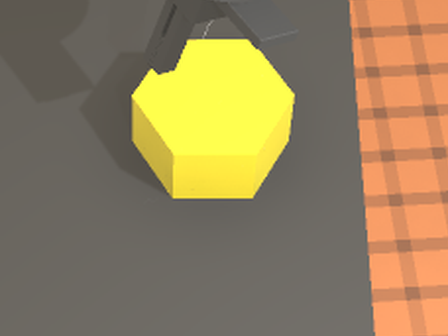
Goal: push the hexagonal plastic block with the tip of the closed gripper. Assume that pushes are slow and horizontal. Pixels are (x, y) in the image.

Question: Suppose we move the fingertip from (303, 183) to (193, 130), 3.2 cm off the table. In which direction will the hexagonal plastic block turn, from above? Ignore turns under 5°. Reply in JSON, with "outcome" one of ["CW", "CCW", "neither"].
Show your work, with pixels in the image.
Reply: In the image, it goes mostly left.
The center of mass is at (211, 118). Projected to the push's height, it's at (212, 103).
The push's line passes below the center of mass.
Pushing left, below the center of mass, turns it clockwise.
Answer: {"outcome": "CW"}
